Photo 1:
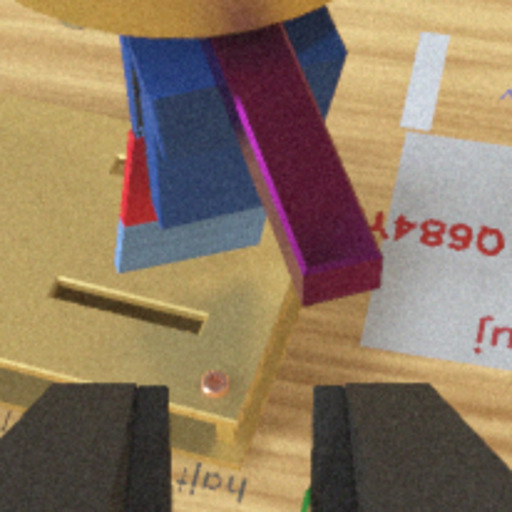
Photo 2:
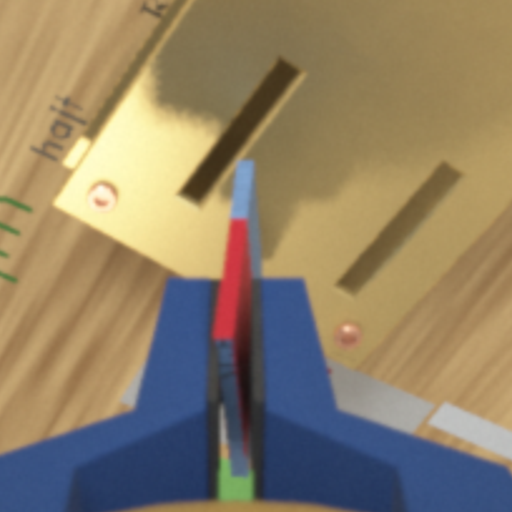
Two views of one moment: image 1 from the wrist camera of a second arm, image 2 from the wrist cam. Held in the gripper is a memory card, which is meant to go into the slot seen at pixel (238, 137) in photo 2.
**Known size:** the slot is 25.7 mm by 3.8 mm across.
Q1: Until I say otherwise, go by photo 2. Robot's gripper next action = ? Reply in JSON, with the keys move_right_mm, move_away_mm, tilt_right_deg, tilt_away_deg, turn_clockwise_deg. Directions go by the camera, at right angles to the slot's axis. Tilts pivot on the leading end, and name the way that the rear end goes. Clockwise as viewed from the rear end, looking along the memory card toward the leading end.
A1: {"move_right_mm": -1.7, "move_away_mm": -11.1, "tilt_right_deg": 5, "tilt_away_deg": -8, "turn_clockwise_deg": 38}
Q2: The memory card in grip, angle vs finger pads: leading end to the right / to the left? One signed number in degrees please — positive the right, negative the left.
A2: 5
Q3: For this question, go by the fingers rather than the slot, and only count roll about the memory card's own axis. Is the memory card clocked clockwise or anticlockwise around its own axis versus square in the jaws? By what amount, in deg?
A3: 4° anticlockwise
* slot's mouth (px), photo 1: (127, 305)
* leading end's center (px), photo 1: (187, 254)
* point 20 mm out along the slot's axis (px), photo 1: (115, 224)
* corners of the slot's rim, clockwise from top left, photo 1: (58, 278), (205, 314), (198, 332), (50, 295)
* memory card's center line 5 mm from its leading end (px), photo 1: (191, 235)
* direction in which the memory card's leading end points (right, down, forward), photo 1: [-0.14, 0.49, 0.86]
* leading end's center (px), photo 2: (251, 229)
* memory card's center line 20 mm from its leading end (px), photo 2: (240, 334)
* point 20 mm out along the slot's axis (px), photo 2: (238, 210)
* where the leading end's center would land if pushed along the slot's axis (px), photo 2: (251, 205)
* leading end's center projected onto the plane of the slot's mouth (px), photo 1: (190, 280)
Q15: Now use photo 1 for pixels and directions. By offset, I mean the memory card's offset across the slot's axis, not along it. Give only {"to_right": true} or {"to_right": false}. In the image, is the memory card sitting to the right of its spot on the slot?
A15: {"to_right": true}
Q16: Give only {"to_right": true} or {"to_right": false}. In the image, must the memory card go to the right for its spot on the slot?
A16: {"to_right": false}
